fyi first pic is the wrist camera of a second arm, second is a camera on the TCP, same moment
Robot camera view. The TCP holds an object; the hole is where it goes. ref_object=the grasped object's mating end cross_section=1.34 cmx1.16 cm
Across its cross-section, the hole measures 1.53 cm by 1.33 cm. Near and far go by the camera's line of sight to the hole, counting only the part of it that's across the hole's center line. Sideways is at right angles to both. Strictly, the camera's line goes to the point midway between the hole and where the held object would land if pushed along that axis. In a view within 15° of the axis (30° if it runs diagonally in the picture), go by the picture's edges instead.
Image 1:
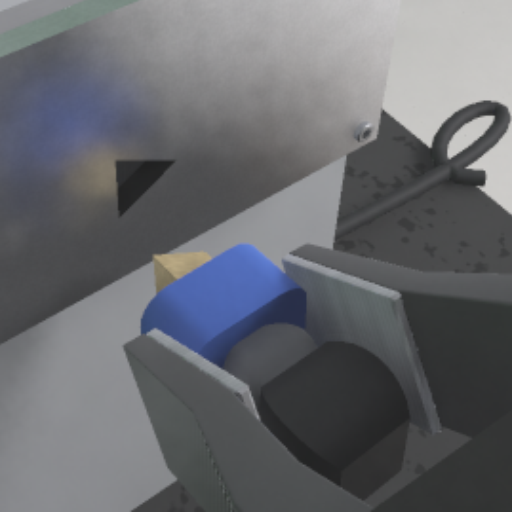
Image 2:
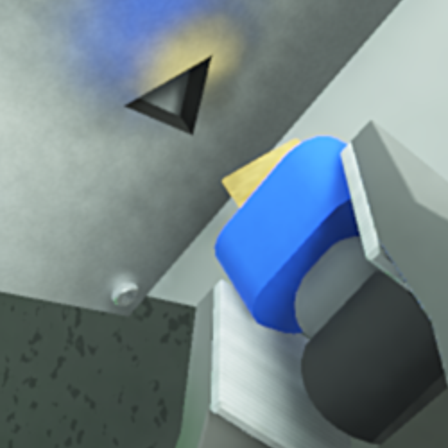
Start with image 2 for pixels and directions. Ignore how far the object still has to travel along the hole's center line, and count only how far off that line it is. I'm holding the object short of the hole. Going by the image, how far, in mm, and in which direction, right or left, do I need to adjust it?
4.5 mm, left
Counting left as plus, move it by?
4.5 mm
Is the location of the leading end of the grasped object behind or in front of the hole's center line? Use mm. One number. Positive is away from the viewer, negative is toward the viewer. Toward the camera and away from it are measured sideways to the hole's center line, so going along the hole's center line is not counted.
13.0
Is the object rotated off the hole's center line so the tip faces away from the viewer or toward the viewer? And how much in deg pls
4.5 deg away
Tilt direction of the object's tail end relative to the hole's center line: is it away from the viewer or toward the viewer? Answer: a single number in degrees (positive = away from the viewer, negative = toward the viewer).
-4.5
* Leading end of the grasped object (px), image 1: (171, 269)
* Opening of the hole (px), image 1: (137, 179)
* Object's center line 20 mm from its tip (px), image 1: (242, 340)
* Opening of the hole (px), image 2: (176, 99)
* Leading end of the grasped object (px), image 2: (264, 174)
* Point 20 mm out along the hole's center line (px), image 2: (235, 185)
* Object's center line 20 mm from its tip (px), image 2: (325, 258)
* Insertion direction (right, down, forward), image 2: [-0.45, -0.71, 0.54]
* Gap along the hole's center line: 11.3 mm
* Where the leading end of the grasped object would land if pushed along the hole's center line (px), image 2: (232, 129)
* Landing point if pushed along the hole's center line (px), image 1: (137, 231)
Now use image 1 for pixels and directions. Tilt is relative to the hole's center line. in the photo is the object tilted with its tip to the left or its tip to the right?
left
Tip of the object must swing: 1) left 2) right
2
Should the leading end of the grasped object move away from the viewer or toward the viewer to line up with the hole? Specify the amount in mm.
12.1 mm toward
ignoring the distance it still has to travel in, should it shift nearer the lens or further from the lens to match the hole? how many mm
nearer the lens, 12.1 mm
